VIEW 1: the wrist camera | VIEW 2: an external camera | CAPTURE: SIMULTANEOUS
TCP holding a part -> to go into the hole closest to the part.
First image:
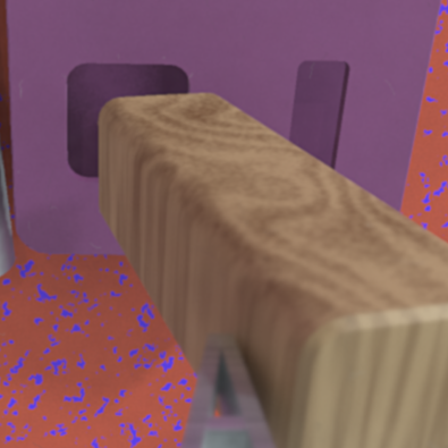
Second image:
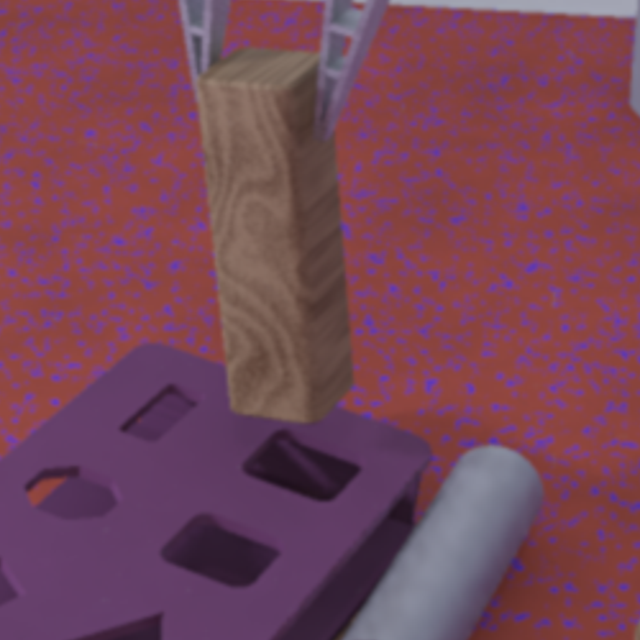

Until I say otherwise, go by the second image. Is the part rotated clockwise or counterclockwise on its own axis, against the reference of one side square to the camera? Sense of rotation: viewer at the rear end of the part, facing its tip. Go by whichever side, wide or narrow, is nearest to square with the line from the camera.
Clockwise
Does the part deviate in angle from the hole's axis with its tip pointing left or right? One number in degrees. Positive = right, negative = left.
12
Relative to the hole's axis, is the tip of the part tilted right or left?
Right
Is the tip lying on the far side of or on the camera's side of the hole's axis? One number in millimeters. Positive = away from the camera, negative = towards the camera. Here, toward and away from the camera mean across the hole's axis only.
4.7
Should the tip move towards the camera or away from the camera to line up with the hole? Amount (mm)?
Towards, 4.7 mm
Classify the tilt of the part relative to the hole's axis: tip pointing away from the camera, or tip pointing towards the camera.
Towards
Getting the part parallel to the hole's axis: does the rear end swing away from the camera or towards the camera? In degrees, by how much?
Towards, 4°
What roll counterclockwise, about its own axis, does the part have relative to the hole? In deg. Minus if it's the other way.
1
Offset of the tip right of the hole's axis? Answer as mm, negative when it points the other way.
-5.7
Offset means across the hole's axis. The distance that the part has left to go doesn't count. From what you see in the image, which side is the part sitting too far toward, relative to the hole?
The left
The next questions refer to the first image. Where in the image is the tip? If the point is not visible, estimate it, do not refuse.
(160, 158)
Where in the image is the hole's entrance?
(126, 125)
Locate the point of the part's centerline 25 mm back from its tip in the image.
(197, 197)
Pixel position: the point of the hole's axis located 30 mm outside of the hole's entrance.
(130, 164)
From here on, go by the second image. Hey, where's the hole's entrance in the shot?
(304, 464)
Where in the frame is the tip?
(293, 398)
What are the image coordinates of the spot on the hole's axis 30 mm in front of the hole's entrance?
(317, 373)
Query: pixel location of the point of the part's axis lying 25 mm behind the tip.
(285, 317)
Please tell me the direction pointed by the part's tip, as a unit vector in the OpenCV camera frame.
[0.05, 0.88, 0.48]
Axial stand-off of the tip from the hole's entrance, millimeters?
18.0 mm
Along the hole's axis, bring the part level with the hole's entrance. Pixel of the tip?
(285, 452)
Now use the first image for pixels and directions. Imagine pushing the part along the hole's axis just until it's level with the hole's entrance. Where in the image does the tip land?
(155, 135)
